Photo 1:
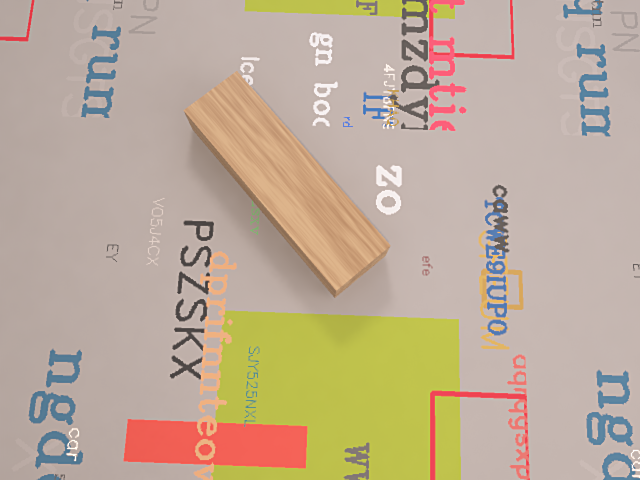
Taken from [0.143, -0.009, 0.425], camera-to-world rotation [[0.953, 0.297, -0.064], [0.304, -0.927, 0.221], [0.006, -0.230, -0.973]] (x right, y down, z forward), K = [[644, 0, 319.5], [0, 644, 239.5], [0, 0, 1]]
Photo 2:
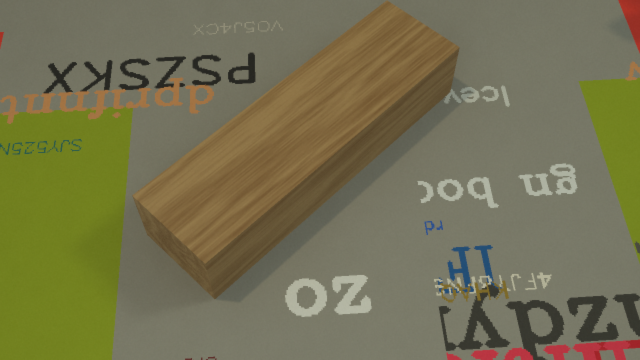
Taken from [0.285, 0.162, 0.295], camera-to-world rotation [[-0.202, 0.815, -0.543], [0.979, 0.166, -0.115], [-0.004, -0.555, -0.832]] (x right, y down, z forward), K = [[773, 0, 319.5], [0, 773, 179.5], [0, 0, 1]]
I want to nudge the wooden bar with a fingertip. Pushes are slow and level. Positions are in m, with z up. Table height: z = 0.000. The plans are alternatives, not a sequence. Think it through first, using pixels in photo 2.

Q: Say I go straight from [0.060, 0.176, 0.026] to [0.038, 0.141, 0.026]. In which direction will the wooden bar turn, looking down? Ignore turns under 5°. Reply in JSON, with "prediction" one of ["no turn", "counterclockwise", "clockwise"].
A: Center of mass: [307, 138]
Path: [455, 108] to [386, 60]
Looking along the push, its line passes 0.053 m right of the center of mass.
Pushing on the right turns it counterclockwise.
Answer: {"prediction": "counterclockwise"}

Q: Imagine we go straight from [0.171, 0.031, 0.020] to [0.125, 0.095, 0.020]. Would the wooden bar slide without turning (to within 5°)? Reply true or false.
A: Center of mass: [307, 138]
Path: [57, 276] to [244, 207]
Looking along the push, its line passes 0.025 m right of the center of mass.
Pushing on the right turns it counterclockwise.
Answer: false

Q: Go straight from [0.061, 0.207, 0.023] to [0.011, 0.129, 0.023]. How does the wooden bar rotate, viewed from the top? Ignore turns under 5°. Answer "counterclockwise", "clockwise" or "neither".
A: Center of mass: [307, 138]
Path: [525, 125] to [369, 21]
Looking along the push, its line passes 0.068 m right of the center of mass.
Pushing on the right turns it counterclockwise.
Answer: counterclockwise

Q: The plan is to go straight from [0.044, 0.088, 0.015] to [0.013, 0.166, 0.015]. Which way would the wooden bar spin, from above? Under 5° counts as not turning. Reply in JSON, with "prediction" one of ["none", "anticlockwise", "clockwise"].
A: Center of mass: [307, 138]
Path: [274, 68] to [442, 45]
Looking along the push, its line passes 0.045 m left of the center of mass.
Pushing on the left turns it clockwise.
Answer: {"prediction": "clockwise"}

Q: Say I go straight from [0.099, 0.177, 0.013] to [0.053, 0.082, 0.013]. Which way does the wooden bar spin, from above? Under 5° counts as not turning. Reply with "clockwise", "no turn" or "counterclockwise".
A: Center of mass: [307, 138]
Path: [444, 196] to [256, 84]
Looking along the push, its line passes 0.013 m right of the center of mass.
Pushing on the right turns it counterclockwise.
Answer: counterclockwise
